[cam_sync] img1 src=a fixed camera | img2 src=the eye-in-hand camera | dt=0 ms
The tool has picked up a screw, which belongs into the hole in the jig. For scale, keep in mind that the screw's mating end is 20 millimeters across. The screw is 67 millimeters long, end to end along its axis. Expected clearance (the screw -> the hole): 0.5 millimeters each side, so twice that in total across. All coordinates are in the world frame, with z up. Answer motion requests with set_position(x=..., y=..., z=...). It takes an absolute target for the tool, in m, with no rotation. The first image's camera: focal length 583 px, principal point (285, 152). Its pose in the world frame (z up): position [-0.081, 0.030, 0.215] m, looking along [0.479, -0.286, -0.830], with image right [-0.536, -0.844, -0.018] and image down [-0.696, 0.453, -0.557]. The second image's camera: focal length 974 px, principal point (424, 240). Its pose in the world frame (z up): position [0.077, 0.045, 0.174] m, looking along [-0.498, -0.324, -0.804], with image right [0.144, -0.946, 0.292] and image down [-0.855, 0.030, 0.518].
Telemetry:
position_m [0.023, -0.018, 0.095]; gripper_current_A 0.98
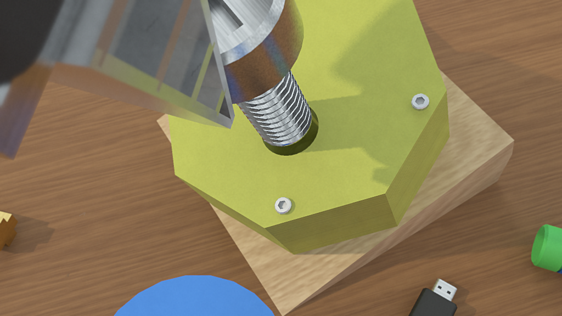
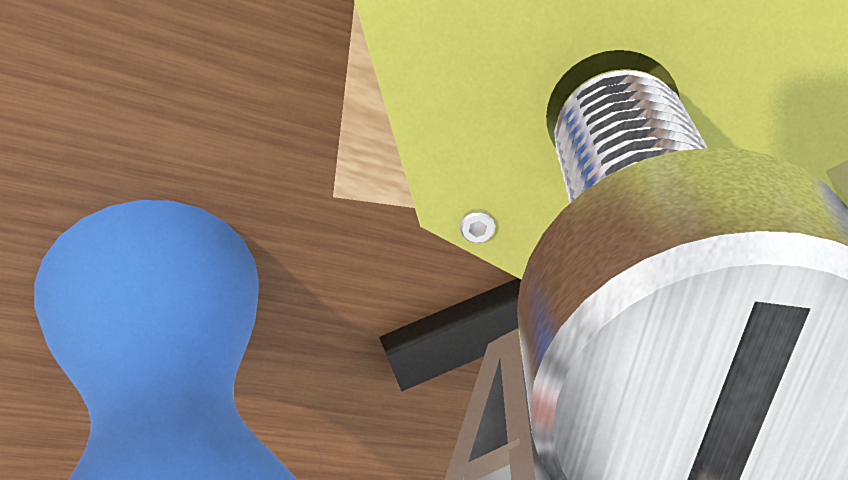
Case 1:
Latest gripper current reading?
0.98 A
